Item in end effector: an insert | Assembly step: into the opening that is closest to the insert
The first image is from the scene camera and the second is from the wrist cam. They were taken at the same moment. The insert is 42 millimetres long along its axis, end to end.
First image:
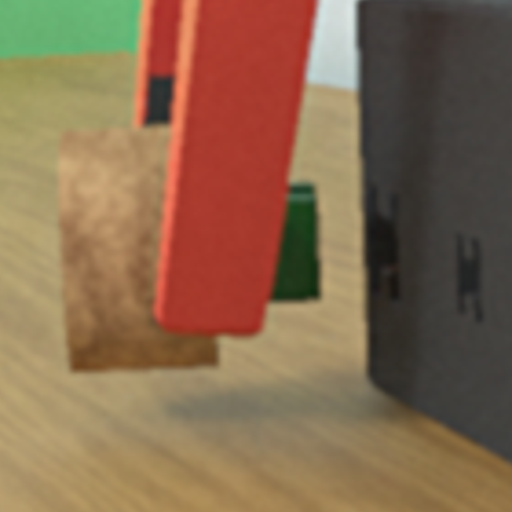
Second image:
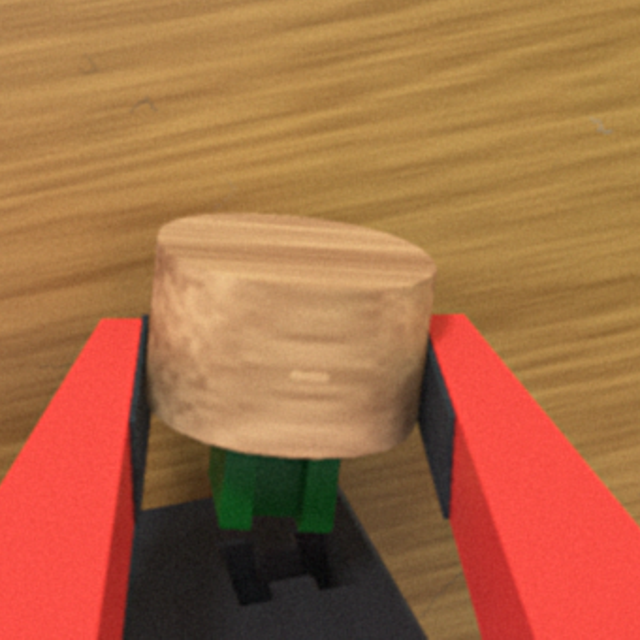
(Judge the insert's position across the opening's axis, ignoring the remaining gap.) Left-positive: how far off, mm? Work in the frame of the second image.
1.7 mm
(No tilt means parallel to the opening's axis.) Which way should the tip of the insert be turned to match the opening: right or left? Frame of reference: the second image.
Right
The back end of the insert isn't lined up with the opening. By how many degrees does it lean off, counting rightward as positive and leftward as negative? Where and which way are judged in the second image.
+12°
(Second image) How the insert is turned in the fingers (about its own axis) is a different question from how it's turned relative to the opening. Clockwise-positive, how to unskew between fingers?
+6°
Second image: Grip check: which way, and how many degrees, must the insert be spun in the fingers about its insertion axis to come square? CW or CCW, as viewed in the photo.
CW 6°
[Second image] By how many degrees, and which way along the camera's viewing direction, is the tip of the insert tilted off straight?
2° toward the camera
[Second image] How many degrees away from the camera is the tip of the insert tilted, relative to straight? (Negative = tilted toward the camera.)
-2°
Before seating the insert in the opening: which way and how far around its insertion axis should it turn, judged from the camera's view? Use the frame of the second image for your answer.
counterclockwise 4°
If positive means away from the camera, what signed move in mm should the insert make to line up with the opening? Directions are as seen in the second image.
+1.8 mm
